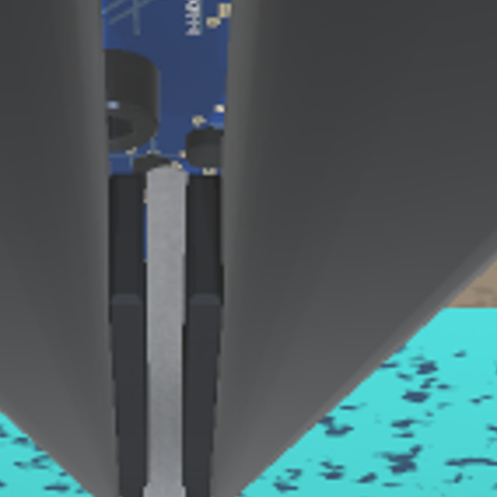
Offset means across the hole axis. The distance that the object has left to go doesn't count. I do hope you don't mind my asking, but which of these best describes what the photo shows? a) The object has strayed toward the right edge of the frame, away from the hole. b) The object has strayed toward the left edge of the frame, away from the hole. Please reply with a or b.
a
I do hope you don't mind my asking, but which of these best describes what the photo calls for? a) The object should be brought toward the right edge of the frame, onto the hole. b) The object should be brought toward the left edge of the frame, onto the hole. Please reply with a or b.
b
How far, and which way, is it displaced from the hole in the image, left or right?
4.8 mm right
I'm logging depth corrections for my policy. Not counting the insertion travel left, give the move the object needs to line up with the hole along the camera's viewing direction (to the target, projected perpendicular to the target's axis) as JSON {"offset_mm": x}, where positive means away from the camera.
{"offset_mm": 4.1}
